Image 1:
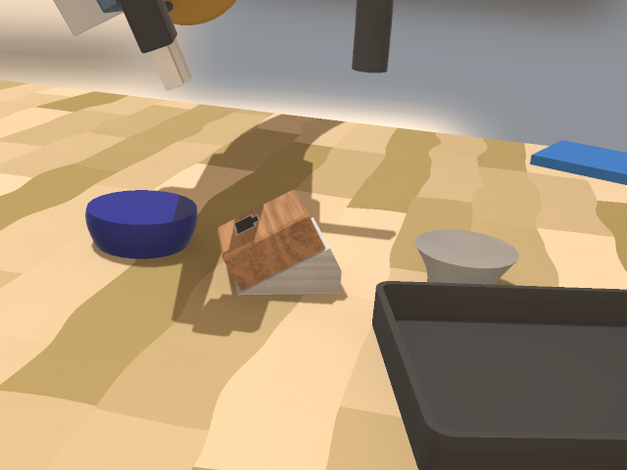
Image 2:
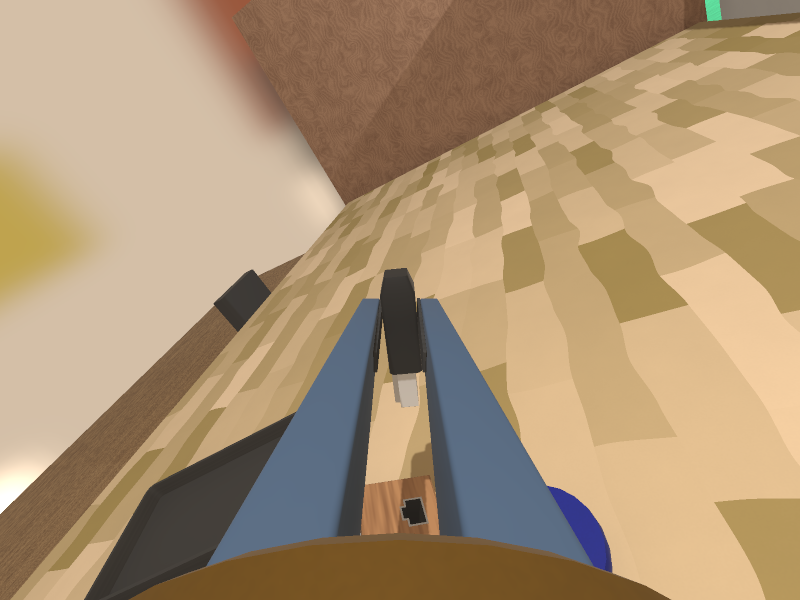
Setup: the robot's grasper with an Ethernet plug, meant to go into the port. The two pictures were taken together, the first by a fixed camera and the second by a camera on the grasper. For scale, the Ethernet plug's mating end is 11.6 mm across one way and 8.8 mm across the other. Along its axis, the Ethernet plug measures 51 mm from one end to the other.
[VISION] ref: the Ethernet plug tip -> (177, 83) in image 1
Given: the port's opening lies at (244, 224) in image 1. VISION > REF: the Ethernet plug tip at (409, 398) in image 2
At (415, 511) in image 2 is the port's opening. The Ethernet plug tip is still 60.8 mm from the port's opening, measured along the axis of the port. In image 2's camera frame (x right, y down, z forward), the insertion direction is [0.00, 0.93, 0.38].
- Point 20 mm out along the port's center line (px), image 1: (221, 182)
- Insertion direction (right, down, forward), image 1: [0.41, 0.82, 0.41]
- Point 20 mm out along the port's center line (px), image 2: (416, 477)
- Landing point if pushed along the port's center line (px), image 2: (408, 511)
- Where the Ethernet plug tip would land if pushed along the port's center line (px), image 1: (251, 221)
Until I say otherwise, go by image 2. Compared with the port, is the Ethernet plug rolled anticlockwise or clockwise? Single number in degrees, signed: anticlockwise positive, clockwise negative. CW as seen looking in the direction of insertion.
-11
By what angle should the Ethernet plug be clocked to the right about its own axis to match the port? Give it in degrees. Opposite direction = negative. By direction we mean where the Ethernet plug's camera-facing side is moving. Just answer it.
11
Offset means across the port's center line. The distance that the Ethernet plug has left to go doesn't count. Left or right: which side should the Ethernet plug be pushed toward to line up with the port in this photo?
right
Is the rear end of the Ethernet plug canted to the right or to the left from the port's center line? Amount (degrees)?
Left, 6°
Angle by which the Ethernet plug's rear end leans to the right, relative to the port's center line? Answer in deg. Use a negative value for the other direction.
-6
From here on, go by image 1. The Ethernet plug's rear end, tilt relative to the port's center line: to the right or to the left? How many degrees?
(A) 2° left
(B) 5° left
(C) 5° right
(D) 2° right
C
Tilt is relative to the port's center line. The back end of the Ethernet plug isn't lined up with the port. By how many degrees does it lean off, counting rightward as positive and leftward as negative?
+5°
